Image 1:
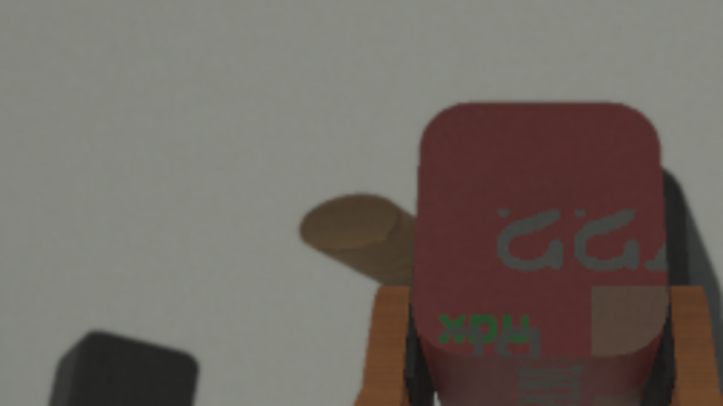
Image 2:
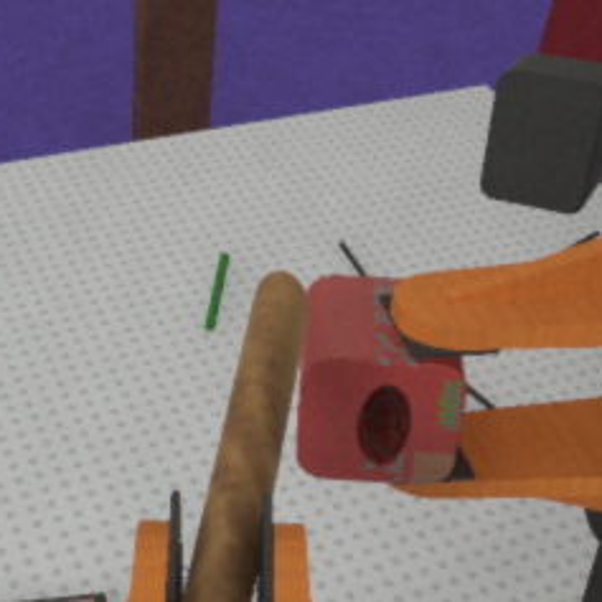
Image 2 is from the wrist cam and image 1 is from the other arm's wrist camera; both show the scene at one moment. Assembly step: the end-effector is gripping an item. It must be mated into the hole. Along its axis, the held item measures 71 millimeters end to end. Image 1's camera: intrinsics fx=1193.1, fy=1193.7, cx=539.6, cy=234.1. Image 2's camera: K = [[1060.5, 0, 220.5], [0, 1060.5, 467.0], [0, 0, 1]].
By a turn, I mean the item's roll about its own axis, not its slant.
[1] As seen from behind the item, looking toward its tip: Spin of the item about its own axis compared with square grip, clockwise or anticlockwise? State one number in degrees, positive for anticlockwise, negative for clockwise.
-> 2
